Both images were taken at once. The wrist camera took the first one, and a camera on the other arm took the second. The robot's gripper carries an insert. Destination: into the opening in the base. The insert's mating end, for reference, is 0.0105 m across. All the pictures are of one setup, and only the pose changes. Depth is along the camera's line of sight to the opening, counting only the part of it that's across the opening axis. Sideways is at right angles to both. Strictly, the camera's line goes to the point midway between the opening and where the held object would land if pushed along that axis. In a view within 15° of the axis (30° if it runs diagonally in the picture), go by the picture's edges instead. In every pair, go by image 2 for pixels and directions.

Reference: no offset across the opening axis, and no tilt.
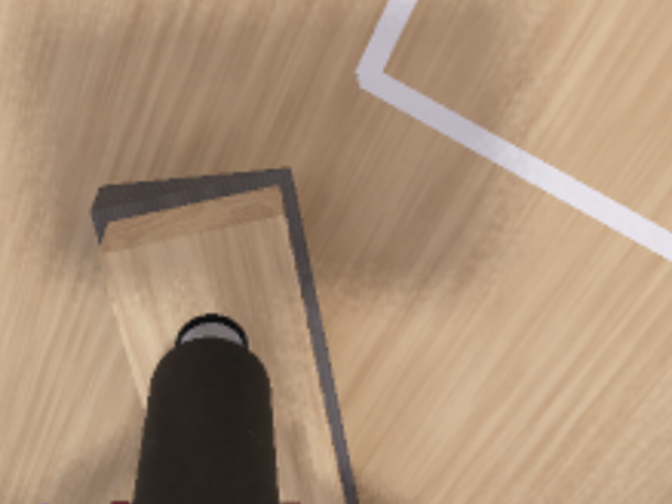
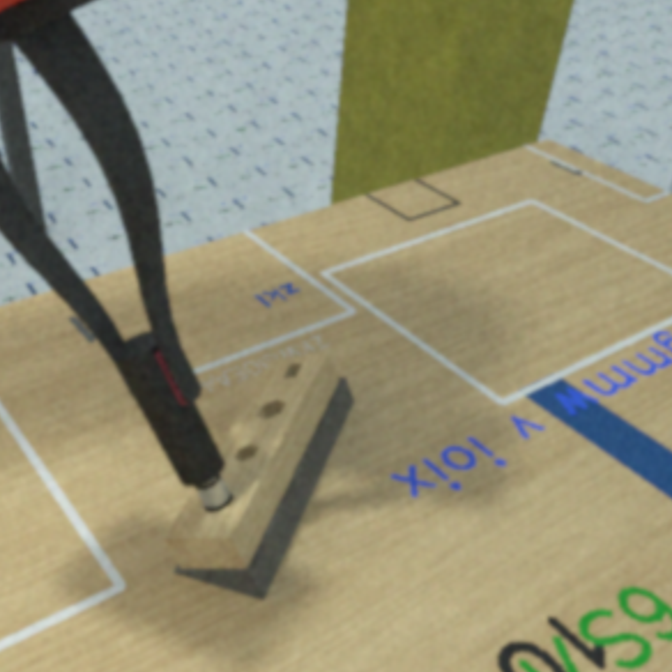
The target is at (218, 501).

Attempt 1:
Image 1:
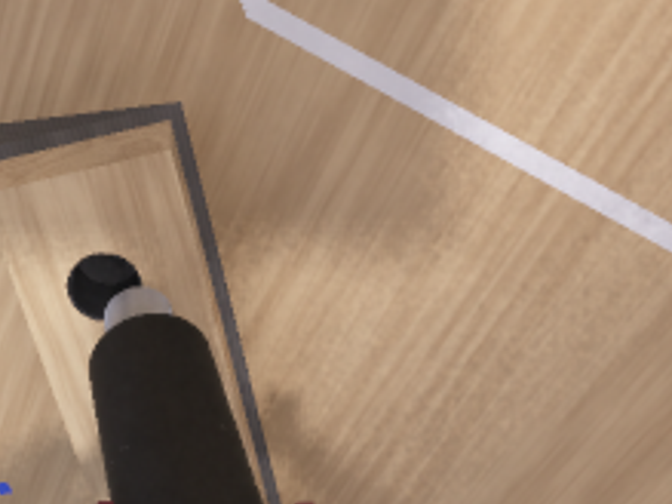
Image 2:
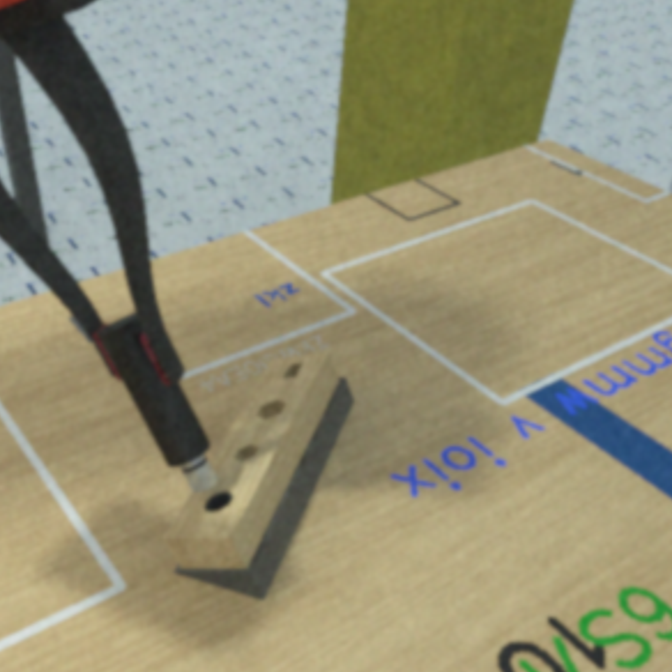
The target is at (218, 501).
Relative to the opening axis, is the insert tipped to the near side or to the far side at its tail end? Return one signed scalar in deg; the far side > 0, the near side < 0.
11.0
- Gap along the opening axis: 5.8 mm

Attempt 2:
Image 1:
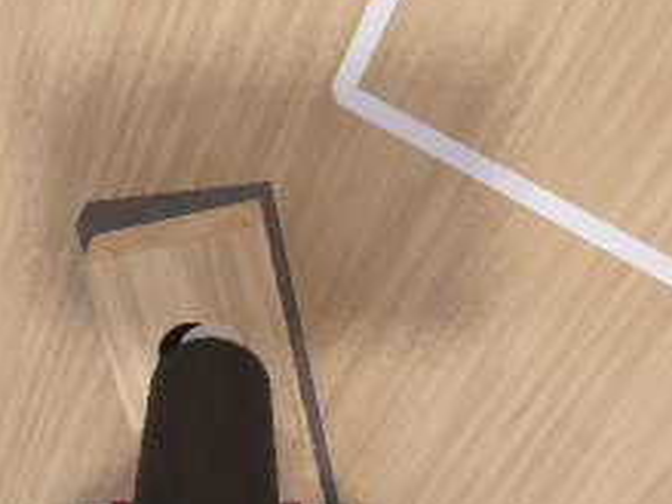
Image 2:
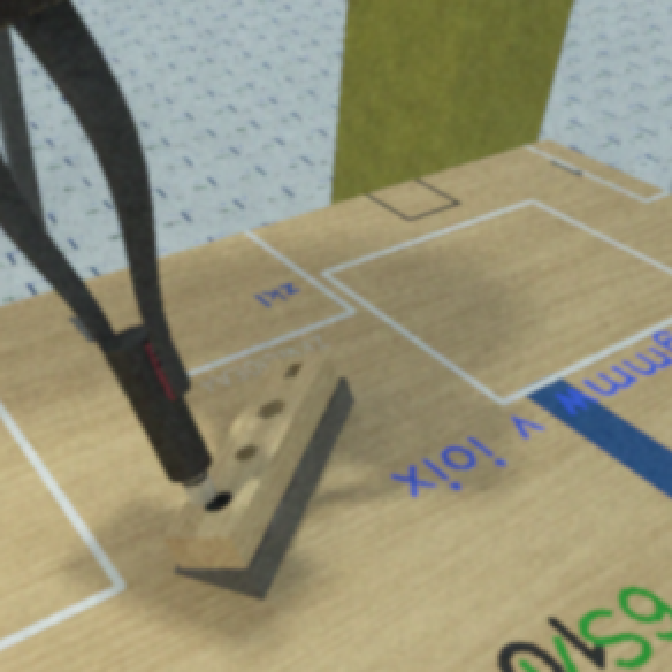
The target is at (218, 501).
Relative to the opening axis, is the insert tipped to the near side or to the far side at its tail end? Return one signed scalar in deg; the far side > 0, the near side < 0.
1.2
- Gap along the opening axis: 4.4 mm

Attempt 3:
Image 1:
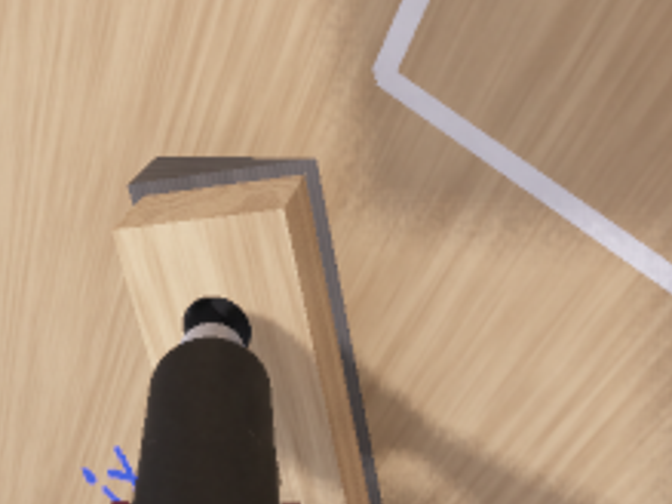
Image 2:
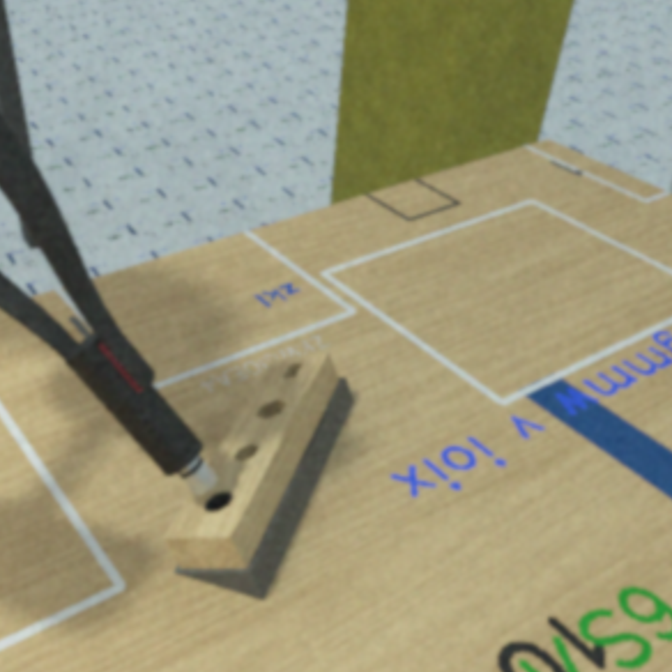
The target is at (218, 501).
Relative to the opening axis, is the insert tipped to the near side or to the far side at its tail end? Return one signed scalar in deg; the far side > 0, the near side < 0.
10.0
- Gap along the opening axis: 7.9 mm

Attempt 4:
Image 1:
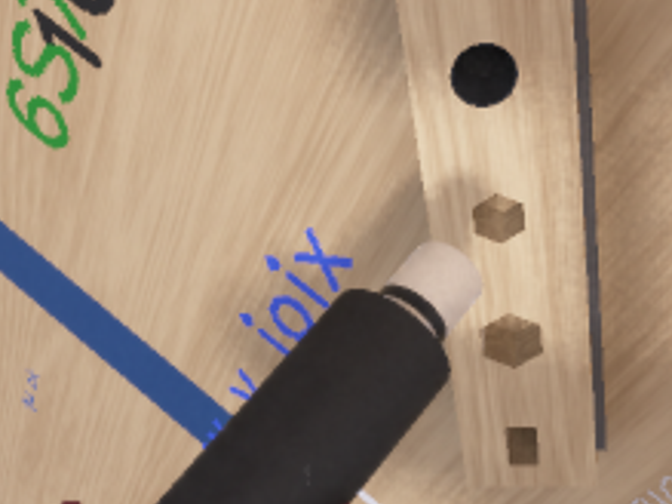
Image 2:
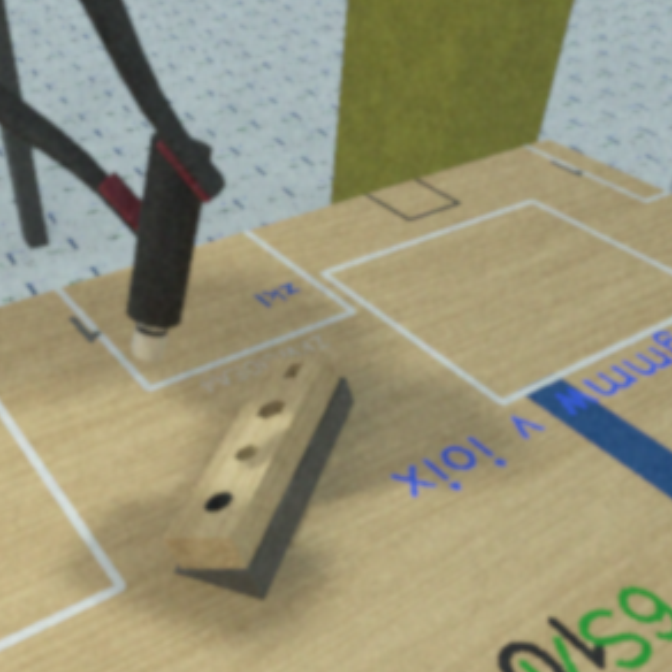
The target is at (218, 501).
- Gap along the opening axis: 63.4 mm

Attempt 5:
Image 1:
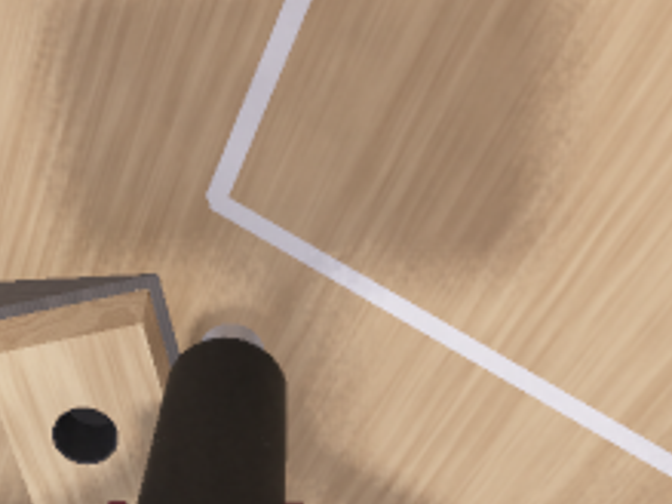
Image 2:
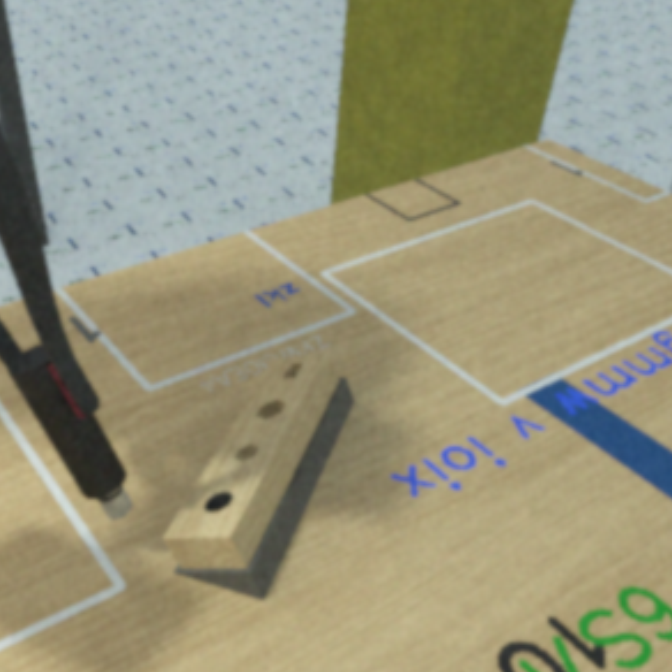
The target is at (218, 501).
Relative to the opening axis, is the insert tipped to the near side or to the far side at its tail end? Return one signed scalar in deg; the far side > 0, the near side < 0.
-2.9
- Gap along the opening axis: 12.0 mm
